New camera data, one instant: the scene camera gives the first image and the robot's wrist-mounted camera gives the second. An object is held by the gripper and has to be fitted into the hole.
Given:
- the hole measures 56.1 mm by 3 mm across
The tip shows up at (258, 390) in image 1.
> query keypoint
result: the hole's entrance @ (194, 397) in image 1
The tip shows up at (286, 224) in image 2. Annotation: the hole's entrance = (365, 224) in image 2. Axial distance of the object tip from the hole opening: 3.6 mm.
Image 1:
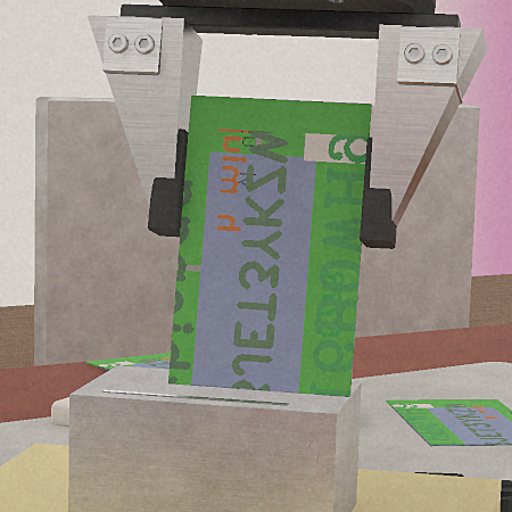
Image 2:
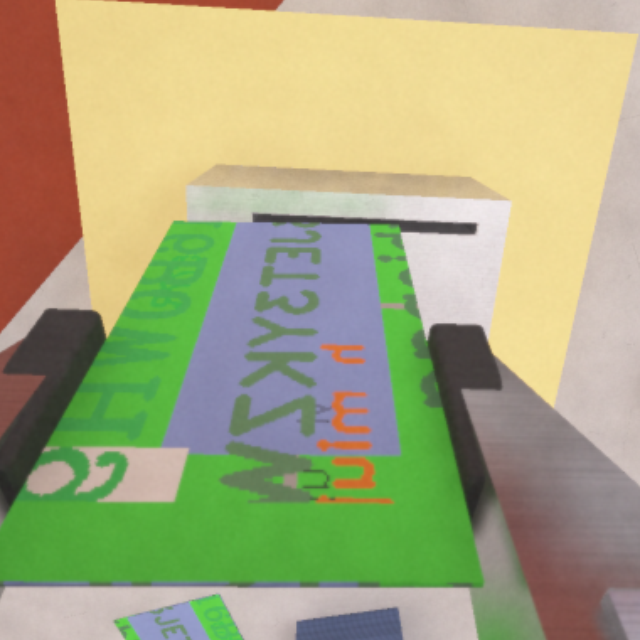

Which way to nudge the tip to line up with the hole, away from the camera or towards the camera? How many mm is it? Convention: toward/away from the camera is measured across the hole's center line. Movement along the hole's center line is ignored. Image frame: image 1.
away, 5 mm
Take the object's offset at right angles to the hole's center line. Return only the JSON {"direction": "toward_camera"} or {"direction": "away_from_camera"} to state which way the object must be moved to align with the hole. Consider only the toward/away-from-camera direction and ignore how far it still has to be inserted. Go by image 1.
{"direction": "away_from_camera"}
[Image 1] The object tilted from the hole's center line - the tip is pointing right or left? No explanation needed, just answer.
left
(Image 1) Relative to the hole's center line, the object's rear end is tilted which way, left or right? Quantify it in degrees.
right, 3 degrees
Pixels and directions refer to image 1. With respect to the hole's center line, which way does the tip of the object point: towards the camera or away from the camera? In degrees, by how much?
towards, 12 degrees
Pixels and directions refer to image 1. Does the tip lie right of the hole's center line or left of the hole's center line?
right
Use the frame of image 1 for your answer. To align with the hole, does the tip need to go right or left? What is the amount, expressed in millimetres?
left, 19 mm
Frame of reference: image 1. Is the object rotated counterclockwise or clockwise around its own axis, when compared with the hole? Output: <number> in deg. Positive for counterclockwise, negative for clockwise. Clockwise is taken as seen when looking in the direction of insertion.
2
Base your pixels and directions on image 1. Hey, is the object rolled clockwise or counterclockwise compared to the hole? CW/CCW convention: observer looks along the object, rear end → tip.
counterclockwise
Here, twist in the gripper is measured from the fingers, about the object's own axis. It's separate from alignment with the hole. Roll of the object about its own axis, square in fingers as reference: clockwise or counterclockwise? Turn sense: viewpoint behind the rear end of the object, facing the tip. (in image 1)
counterclockwise
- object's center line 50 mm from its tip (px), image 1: (271, 220)
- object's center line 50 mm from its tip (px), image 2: (265, 361)
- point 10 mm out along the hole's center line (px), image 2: (368, 235)
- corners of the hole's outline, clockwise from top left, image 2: (252, 213), (477, 224), (476, 235), (252, 225)
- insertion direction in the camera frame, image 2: [-0.03, -0.35, 0.94]
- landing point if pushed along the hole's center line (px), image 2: (287, 220)
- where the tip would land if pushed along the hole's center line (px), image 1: (258, 402)
